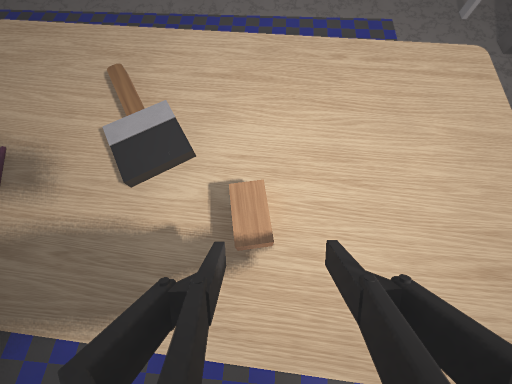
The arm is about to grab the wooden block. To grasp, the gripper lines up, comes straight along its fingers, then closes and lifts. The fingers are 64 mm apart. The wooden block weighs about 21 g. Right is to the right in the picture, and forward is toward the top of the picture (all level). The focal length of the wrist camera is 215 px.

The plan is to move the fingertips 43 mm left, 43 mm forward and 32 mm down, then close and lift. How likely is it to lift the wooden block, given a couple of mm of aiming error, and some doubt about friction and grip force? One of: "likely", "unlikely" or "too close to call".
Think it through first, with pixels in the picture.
Open fingertips: (183, 206) and (258, 204)
Their height above the table: 12 mm
Way in: a finger hits the wooden block at (266, 222).
Answer: unlikely
